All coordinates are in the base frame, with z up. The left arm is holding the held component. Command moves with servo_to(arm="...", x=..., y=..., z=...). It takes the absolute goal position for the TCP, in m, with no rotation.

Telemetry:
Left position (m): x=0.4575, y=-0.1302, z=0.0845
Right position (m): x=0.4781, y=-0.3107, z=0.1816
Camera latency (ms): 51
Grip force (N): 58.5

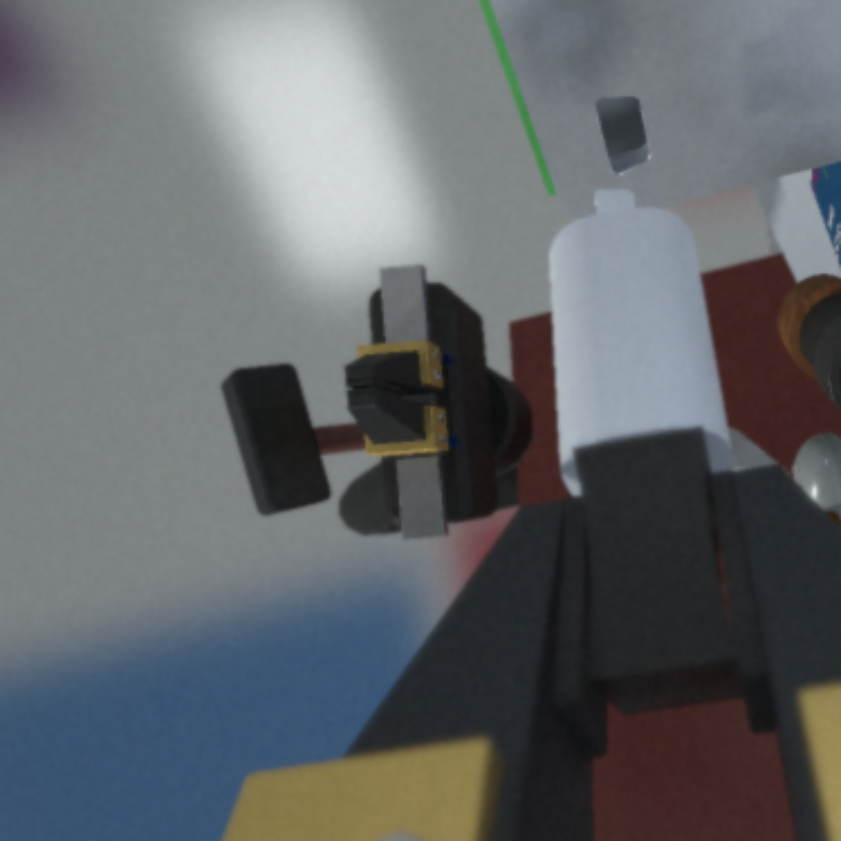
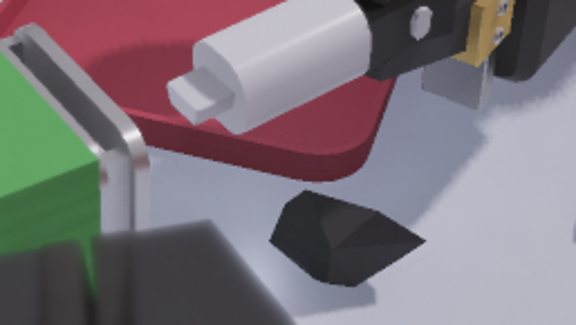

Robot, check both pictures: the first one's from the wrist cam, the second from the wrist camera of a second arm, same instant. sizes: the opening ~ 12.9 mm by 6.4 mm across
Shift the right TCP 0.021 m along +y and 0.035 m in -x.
servo_to(arm="right", x=0.4431, y=-0.2897, z=0.1816)
